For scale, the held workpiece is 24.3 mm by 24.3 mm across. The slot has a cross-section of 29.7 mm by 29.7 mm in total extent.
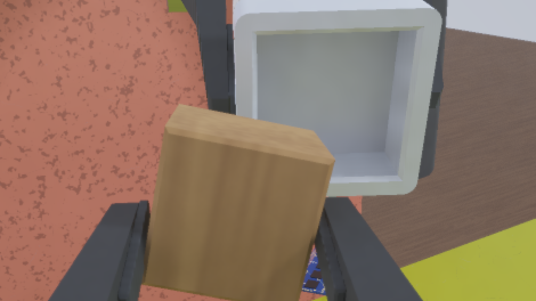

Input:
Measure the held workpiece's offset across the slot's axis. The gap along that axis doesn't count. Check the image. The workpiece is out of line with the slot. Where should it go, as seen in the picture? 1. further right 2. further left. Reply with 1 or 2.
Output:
1
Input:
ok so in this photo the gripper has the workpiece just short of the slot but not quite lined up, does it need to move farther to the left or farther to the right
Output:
farther to the right
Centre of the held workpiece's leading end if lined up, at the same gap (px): (344, 138)
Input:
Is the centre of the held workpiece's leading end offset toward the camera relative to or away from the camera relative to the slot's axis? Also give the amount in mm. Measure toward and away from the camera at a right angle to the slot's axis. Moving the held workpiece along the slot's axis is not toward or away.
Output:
Away, 3.4 mm
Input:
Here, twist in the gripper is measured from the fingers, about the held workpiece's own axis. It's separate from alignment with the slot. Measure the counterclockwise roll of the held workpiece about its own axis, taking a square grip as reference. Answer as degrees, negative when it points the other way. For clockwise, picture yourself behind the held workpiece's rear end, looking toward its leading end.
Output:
-12.7
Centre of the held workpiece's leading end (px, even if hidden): (233, 181)
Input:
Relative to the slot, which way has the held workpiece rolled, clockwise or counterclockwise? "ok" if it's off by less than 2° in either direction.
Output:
Clockwise
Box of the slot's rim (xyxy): [257, 31, 418, 181]
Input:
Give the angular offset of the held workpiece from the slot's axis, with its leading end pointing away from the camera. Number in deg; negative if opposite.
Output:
+12.1
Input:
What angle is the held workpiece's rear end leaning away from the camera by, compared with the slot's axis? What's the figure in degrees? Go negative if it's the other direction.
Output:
-12.1
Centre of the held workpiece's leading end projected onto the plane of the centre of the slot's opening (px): (232, 151)
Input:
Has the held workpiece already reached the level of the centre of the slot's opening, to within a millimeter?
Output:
No
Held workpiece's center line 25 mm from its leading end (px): (234, 223)
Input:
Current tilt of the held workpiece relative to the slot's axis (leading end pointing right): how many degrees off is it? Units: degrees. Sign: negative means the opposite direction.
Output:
-2.3
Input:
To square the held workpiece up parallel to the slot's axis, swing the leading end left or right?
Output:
Right
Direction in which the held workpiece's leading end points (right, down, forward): [0.00, -0.34, 0.94]
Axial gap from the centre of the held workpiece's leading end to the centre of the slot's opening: 14.0 mm
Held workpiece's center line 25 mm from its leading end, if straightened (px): (235, 256)
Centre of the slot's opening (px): (332, 111)
